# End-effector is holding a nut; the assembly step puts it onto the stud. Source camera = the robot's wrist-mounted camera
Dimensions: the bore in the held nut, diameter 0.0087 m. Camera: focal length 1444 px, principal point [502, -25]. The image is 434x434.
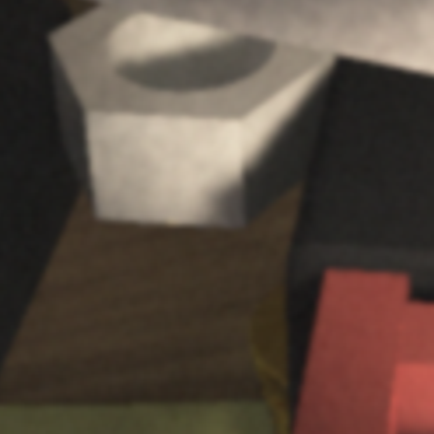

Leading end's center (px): [197, 150]
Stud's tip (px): [313, 324]
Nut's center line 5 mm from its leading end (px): [193, 73]
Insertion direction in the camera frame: [0.05, 0.73, 0.68]
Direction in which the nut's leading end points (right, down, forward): [-0.06, 0.87, 0.50]
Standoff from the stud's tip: 13.2 mm
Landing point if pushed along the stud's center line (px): [241, 291]
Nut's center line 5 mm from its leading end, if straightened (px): [178, 88]
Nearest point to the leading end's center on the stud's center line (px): [277, 183]

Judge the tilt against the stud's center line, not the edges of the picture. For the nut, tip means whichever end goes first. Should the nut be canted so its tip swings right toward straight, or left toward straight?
Right

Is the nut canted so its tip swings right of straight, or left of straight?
Left

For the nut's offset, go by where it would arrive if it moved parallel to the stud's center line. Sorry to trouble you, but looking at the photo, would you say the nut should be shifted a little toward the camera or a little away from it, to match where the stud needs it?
toward

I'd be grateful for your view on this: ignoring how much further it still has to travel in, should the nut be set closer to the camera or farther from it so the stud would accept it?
closer

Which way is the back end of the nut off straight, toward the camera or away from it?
Away from the camera, by 11°.

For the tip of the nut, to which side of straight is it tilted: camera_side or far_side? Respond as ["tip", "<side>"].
["tip", "camera_side"]
